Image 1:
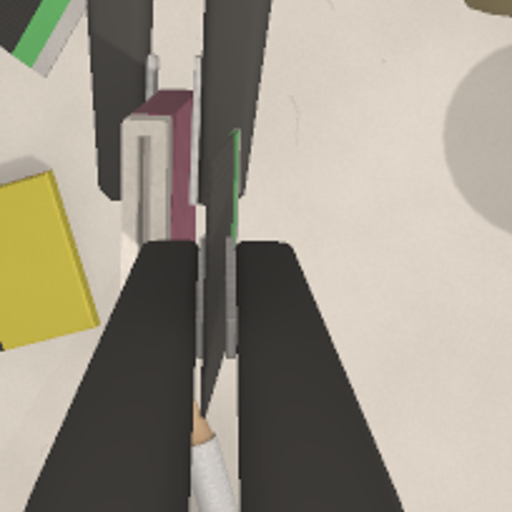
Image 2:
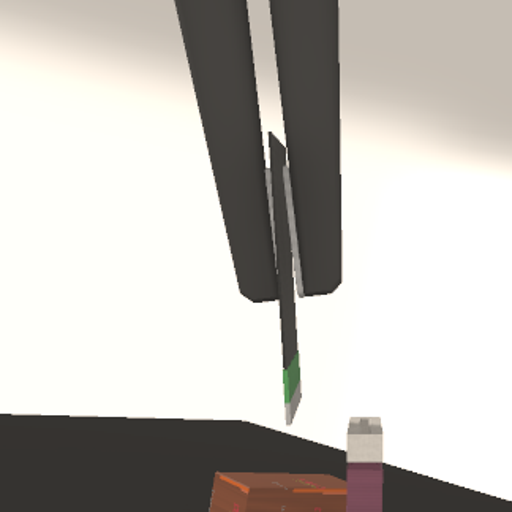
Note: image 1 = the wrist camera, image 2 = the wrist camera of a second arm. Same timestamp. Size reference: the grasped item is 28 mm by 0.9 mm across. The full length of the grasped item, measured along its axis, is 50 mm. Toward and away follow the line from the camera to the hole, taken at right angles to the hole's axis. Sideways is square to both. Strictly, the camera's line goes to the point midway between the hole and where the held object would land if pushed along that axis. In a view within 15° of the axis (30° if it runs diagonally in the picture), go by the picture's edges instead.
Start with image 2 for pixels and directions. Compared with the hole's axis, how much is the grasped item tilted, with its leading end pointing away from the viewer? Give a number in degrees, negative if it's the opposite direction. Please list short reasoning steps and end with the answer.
If it were straight, the grasped item would be seen about 85° from end-on
It's seen about 79° from end-on
Its tail end leans 85 - 79 = 6° toward the viewer, so its leading end points away from the viewer
Answer: +6

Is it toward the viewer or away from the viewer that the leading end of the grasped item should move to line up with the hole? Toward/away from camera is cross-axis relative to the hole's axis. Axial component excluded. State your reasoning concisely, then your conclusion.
Image 2: leading end at [294, 410], hole at [365, 424]
Image 1: leading end at [234, 226], hole at [143, 233]
Let g be the gap along the axis, d the offset away from image 2's camera, and s the offset to the right in image 2
s ≈ -14.0 mm
In image 2 it looks 2.7 mm out along the axis: 0.99 g + 0.1 d = 2.7
In image 1 it looks -8.6 mm out along the axis: 0.3 g + 0.76 d + 0.58 s = -8.6
Solving: g = 2.9 mm, d = -1.8 mm
Answer: away

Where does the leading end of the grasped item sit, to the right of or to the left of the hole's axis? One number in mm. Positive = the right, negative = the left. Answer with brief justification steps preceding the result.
Leading end at [294, 410], hole at [365, 424]
Gap along the axis ≈ 3.0 mm
Pushed straight in, it lands at [294, 425]
Its miss has a component of 70.7 px to the left
Scale that way ≈ 5.06 px/mm
Offset = 70.7 / 5.06 = 14.0 mm
Answer: -14.0

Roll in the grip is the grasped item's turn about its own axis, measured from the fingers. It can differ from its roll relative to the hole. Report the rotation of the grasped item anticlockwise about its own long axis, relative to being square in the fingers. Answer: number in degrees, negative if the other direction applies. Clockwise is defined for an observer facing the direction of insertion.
-1

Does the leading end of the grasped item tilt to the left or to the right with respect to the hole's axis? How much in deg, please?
right, 3°
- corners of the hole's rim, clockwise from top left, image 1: [139, 137], [149, 137], [147, 328], [136, 327]
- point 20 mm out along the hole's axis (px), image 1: [116, 269]
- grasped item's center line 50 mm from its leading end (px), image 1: [206, 288]
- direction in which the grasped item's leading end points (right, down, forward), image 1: [0.08, -0.01, 1.00]
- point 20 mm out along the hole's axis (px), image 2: [365, 323]
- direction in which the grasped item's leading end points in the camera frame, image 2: [0.05, 0.97, 0.22]
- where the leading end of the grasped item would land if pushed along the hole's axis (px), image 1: [237, 221]

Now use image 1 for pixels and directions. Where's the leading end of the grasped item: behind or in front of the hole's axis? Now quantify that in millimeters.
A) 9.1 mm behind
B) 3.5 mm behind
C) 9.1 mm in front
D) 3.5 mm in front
C

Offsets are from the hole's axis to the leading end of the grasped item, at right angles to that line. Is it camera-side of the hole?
Yes.
